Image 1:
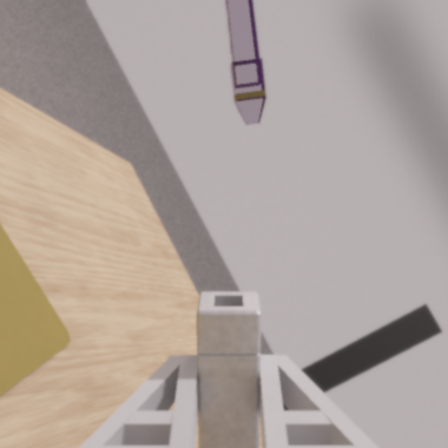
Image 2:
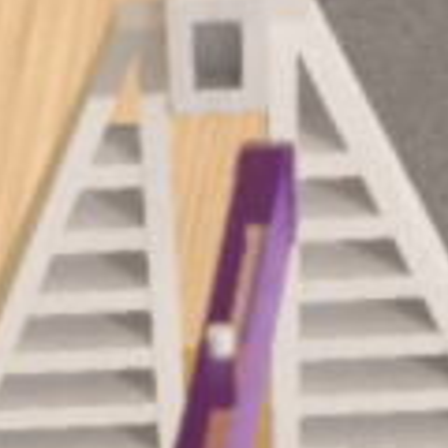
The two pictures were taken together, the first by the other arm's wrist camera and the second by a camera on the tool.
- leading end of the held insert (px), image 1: (252, 124)
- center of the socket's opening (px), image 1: (228, 300)
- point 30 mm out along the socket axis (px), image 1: (228, 91)
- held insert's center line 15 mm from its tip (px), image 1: (239, 9)
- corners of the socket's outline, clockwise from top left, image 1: (214, 295), (242, 295), (243, 306), (213, 306)
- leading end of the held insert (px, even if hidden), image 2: (272, 166)
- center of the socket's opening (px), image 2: (217, 55)
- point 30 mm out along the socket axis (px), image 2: (230, 191)
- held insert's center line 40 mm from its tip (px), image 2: (222, 416)
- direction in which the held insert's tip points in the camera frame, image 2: [0.14, -0.45, 0.88]
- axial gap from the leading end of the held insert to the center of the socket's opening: 0.0256 m
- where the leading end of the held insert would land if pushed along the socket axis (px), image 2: (256, 53)
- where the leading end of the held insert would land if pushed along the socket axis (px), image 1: (251, 300)
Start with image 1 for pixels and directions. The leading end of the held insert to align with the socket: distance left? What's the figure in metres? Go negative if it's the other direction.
0.0033
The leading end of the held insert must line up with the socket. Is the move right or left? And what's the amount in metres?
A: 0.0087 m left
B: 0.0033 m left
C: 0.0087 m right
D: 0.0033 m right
B
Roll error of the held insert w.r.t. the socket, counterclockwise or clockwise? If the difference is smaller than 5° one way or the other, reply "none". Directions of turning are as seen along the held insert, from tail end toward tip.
none
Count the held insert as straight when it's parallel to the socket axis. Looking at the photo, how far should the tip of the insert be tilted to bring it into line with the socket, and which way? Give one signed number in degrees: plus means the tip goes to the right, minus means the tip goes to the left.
-7°
